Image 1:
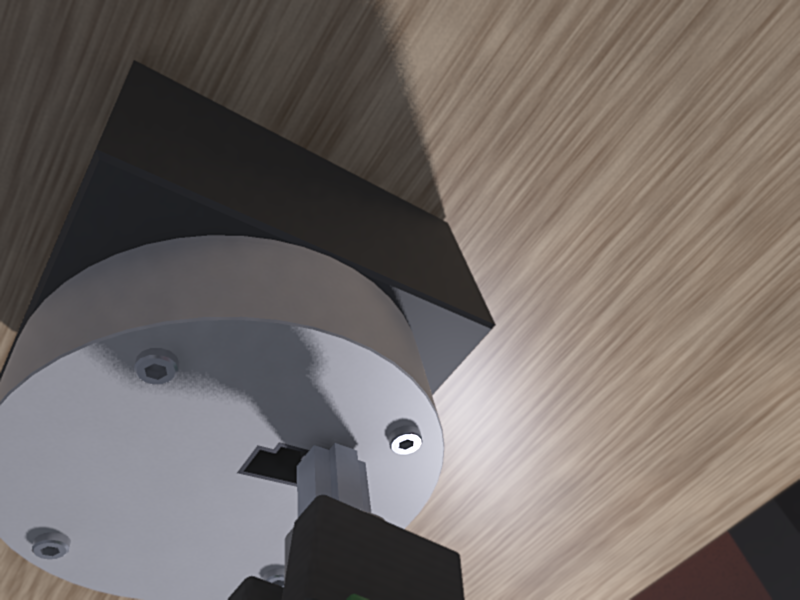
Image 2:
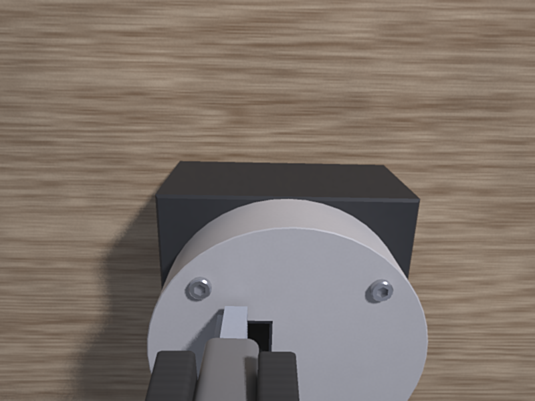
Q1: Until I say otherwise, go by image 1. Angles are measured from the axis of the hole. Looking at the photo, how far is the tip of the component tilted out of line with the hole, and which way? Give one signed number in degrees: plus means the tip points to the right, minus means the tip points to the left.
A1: 3°
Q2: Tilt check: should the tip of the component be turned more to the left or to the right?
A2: left
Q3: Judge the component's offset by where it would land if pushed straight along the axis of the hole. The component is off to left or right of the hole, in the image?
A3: Right
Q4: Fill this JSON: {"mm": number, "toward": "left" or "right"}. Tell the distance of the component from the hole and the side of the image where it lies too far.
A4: {"mm": 10.0, "toward": "right"}
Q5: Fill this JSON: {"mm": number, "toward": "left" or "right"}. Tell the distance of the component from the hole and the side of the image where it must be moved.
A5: {"mm": 10.0, "toward": "left"}
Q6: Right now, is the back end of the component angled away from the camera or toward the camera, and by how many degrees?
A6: Toward the camera, 3 degrees
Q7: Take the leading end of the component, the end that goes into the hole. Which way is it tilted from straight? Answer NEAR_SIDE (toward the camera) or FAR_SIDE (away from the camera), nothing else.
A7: FAR_SIDE
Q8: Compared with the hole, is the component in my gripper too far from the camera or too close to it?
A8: It's too close to the camera.
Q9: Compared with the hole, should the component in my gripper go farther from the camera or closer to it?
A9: It should go farther from the camera.
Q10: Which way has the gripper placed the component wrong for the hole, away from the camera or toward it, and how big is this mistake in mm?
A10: Toward the camera, 1.3 mm.
